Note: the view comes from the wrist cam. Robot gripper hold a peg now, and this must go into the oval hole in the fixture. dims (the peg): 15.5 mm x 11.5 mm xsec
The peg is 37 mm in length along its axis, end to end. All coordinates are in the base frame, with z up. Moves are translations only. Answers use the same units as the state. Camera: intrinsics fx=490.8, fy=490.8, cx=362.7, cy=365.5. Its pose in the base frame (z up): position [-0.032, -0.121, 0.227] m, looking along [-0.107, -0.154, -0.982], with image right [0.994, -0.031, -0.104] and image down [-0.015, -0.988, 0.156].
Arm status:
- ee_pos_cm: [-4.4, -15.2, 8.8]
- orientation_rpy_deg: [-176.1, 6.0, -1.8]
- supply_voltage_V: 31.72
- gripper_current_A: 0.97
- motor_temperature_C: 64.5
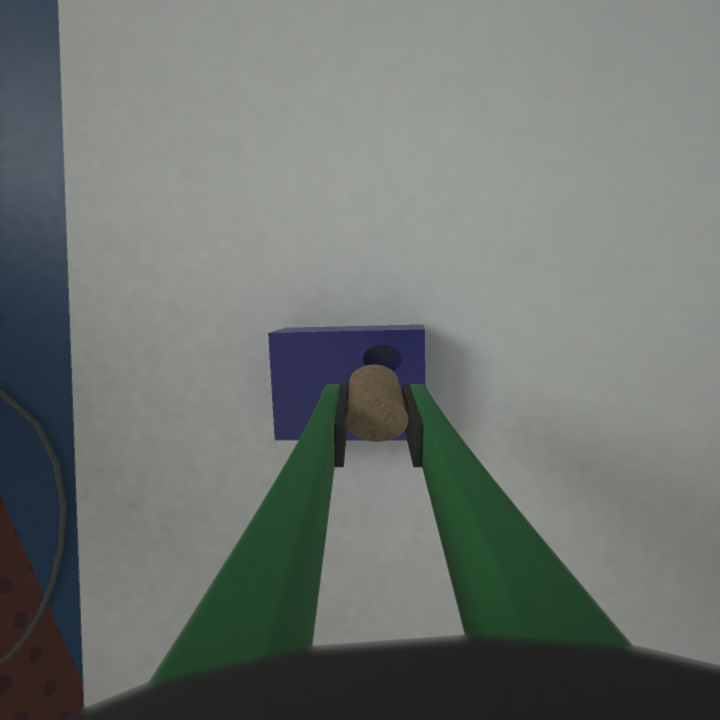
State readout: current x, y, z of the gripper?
[-4.4, -15.2, 8.8]
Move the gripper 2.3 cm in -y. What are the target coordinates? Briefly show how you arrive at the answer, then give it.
Now at [-4.4, -15.2, 8.8]
Move by [0.0, -2.3, 0.0]
x: -4.4 + 0.0 = -4.4
y: -15.2 - 2.3 = -17.5
z: 8.8 + 0.0 = 8.8
So: [-4.4, -17.5, 8.8]
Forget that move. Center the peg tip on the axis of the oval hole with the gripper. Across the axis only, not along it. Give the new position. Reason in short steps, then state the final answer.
Now at [-4.4, -15.2, 8.8]
Move by [0.0, 0.1, 0.0]
x: -4.4 + 0.0 = -4.4
y: -15.2 + 0.1 = -15.1
z: 8.8 + 0.0 = 8.8
So: [-4.4, -15.1, 8.8]
